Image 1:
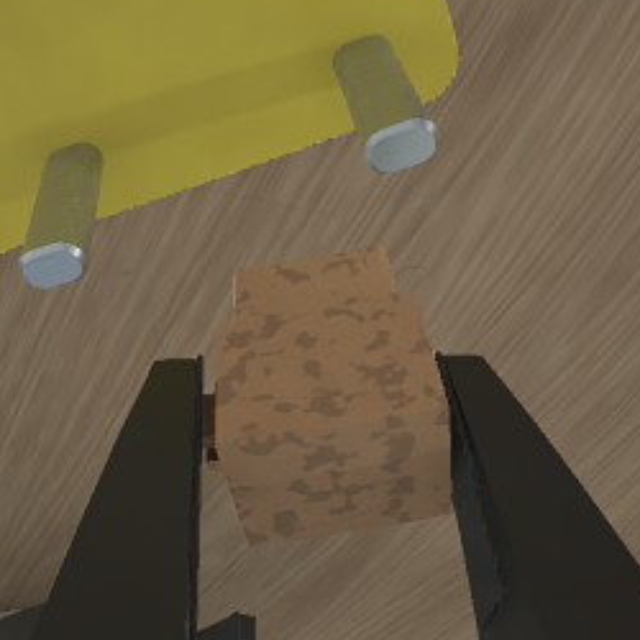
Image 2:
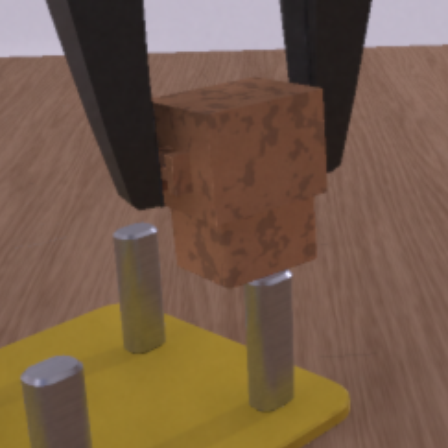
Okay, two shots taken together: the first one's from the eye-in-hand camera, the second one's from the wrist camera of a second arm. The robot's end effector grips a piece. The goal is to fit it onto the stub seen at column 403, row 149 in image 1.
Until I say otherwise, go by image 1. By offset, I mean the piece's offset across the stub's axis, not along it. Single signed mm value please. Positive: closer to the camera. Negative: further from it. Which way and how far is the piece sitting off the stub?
-14.3
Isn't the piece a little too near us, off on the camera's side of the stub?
No
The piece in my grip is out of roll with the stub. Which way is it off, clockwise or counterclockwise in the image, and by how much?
Clockwise, by 9°.
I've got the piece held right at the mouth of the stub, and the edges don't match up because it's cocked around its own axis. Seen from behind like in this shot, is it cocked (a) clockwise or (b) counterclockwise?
a
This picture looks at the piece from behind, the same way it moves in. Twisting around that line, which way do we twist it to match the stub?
Counterclockwise.
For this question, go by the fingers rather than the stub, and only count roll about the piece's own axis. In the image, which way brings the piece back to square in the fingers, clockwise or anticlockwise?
clockwise
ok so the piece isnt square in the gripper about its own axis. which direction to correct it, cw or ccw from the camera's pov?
cw
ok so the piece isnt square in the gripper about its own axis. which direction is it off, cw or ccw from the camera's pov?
ccw
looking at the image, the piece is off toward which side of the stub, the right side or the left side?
the left side
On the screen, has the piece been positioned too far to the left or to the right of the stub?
It has been positioned too far to the left.
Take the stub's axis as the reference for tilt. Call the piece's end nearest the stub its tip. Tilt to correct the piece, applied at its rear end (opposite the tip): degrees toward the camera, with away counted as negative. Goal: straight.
-2°
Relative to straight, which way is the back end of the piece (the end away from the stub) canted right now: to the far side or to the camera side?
Camera side
